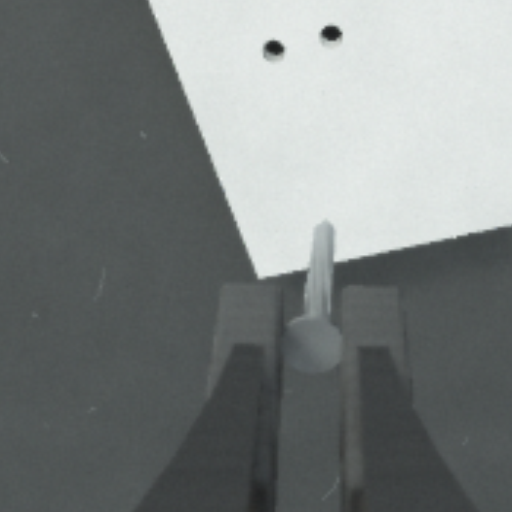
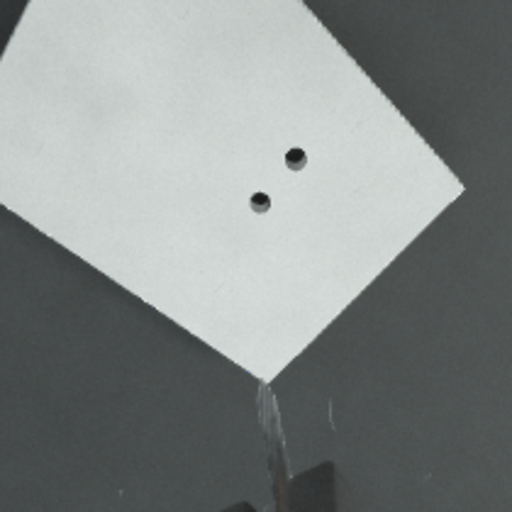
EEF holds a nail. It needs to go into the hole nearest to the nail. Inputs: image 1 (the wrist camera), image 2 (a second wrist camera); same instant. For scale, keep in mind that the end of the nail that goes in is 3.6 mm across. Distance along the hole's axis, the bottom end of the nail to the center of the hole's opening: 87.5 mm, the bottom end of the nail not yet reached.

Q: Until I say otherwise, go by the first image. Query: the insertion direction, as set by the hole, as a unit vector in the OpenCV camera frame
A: [-0.01, -0.61, 0.79]
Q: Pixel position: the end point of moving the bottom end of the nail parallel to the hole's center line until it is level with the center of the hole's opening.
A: [331, 48]
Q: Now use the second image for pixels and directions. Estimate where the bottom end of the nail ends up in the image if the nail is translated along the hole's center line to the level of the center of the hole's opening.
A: [253, 194]
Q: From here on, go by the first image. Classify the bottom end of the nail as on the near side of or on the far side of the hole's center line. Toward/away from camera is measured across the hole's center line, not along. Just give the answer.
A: Far side
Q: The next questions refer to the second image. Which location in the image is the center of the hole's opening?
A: [260, 203]
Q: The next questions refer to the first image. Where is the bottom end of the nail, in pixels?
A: [326, 220]
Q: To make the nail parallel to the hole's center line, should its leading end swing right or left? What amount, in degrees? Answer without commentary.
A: 2 degrees left
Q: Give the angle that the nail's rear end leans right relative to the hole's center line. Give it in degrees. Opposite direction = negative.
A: -2
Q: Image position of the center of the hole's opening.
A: [331, 37]
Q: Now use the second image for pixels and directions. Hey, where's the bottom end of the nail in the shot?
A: [262, 379]
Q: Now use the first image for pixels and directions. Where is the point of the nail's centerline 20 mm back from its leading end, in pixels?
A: [320, 271]
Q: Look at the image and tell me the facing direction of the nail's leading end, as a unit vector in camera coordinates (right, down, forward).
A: [0.01, -0.49, 0.87]
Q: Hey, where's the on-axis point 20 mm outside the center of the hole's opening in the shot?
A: [330, 64]
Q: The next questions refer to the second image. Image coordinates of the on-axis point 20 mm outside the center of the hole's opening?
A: [262, 234]
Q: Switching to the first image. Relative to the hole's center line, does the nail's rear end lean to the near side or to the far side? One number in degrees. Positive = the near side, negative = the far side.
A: 8
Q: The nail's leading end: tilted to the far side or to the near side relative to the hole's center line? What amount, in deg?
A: 8 degrees to the far side
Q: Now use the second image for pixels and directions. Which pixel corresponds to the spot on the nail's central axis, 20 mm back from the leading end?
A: [277, 456]
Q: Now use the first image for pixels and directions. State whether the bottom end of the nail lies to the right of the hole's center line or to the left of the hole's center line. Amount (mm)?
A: 0 mm
